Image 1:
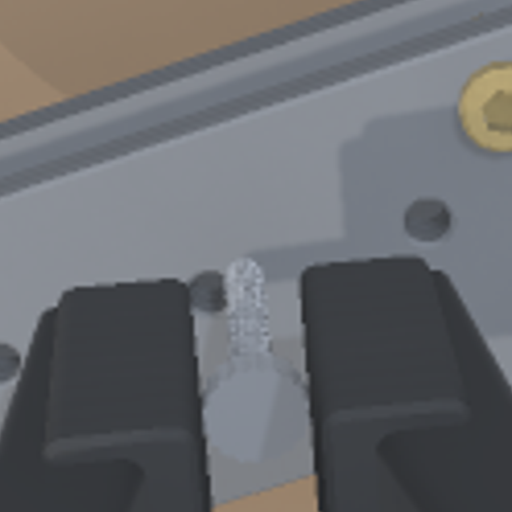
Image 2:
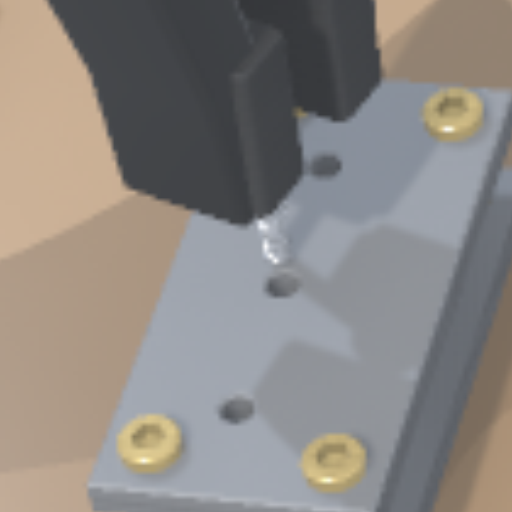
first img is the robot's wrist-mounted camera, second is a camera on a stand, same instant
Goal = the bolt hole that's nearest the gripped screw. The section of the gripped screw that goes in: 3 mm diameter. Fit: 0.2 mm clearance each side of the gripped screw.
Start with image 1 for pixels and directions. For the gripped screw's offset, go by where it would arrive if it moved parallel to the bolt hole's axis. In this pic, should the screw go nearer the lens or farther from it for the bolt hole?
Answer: Farther
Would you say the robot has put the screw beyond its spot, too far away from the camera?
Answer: No
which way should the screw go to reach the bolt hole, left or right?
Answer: left
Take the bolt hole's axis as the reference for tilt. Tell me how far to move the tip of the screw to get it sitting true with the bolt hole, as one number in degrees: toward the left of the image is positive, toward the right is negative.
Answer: -3°
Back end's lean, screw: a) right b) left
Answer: a
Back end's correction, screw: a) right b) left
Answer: b
